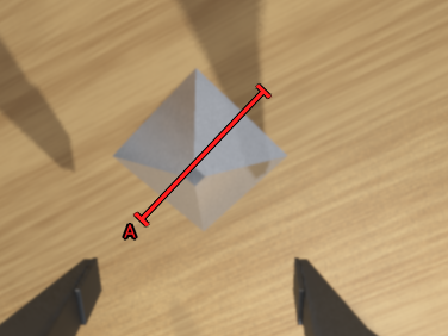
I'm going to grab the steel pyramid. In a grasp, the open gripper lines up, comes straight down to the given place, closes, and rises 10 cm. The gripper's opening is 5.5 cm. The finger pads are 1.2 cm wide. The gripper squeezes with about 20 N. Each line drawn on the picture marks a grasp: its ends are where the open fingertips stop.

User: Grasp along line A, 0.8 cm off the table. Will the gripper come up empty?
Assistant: Yes.
